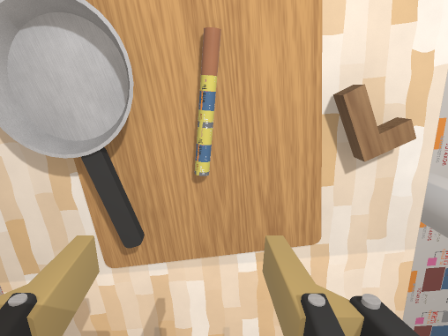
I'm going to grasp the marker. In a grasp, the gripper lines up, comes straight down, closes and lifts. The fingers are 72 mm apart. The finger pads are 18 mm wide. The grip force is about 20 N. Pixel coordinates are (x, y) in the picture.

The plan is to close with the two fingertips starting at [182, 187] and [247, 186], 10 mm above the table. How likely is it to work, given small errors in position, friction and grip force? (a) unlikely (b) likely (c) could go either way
a
